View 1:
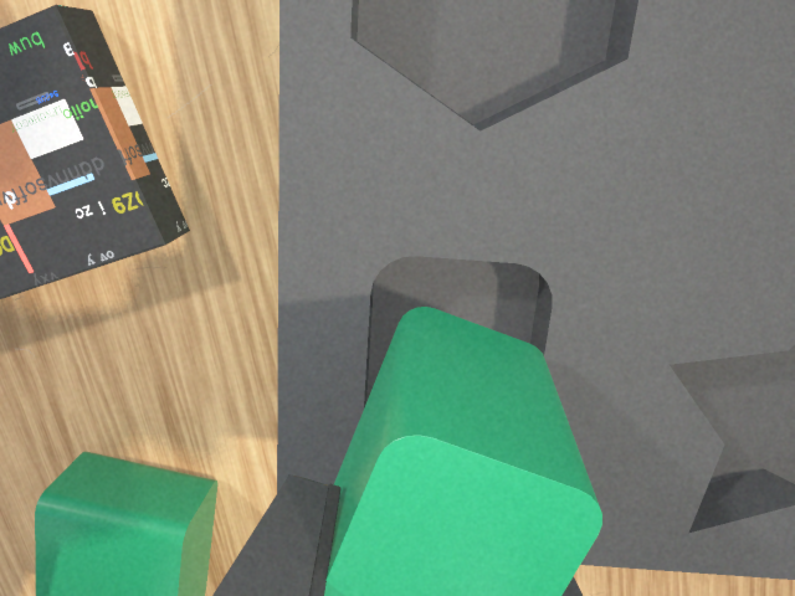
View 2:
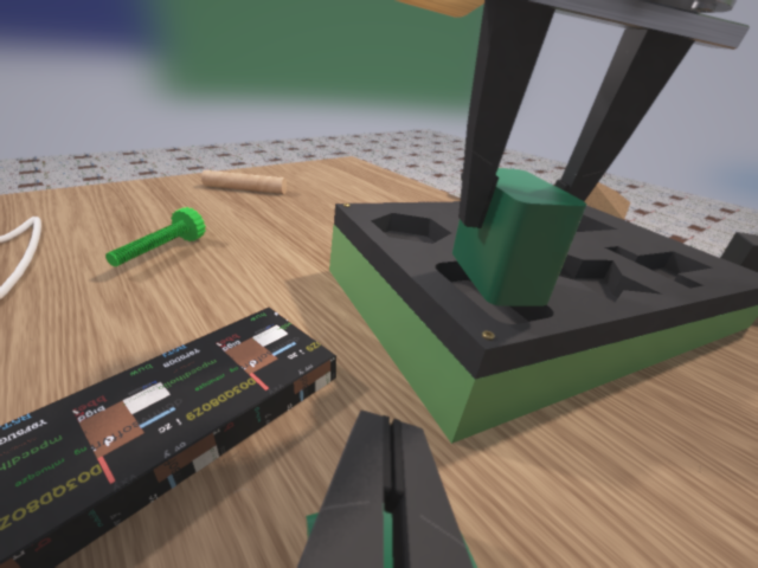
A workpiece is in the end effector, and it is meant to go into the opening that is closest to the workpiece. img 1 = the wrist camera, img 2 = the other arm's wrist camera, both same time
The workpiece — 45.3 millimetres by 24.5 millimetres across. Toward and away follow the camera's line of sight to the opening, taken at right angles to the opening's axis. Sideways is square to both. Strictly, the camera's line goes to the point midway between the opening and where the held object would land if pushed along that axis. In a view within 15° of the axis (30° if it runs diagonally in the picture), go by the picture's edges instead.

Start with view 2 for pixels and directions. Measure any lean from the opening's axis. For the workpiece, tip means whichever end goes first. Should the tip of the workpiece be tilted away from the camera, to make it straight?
No
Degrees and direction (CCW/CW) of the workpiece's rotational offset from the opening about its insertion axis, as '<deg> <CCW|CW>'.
16.3 CW
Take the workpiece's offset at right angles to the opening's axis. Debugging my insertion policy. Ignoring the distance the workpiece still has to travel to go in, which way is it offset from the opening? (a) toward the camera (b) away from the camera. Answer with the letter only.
a
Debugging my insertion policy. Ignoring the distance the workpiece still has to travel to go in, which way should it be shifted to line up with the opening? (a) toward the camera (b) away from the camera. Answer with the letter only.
b
